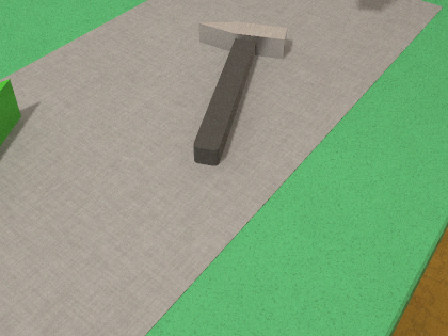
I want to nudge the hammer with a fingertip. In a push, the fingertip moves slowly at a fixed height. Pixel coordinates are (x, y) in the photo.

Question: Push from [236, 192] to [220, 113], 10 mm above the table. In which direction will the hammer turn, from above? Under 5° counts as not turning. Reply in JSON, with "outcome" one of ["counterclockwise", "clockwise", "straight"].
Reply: {"outcome": "clockwise"}
